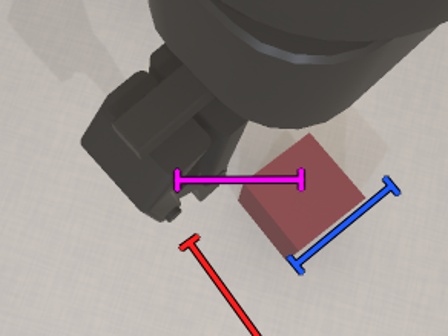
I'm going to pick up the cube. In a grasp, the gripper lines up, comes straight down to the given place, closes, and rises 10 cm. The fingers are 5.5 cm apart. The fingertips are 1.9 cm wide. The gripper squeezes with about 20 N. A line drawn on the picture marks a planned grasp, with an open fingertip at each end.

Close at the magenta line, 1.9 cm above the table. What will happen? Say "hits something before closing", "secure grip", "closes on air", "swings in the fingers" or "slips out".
hits something before closing
